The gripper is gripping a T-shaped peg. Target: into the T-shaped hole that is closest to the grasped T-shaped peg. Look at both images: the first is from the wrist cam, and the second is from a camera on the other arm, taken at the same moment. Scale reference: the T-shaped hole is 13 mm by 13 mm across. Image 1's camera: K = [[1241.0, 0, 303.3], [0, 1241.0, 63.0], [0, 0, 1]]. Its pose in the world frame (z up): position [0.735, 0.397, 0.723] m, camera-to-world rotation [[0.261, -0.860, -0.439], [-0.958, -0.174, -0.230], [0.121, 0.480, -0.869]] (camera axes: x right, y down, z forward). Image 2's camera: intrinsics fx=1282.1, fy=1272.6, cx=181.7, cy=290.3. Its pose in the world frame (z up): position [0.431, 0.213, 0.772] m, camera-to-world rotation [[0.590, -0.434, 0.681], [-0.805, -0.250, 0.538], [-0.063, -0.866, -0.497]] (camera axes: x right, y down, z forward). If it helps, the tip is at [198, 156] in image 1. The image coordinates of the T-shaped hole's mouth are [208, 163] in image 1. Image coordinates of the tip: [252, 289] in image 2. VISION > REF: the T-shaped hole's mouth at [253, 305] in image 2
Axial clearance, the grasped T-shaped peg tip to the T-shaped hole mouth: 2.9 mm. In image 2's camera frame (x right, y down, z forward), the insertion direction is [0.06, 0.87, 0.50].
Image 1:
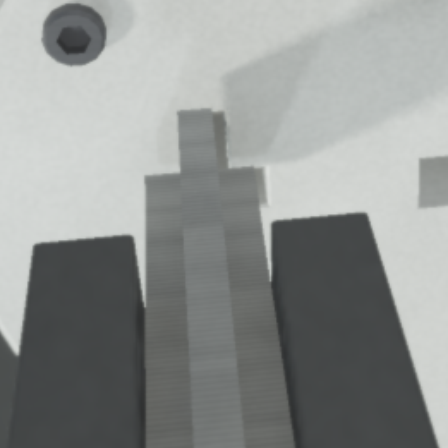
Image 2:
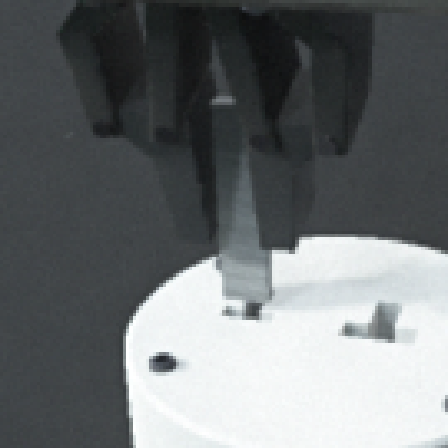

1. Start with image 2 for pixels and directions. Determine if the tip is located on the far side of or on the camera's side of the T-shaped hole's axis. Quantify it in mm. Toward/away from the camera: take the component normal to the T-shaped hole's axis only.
3.1 mm to the far side
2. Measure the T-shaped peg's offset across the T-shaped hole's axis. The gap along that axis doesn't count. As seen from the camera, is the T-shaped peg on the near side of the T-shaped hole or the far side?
far
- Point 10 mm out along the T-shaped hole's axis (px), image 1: [213, 215]
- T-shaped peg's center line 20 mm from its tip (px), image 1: [206, 270]
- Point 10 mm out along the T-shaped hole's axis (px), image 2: [252, 271]
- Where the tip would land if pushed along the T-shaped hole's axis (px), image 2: [252, 299]
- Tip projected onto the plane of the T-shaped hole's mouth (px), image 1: [197, 142]
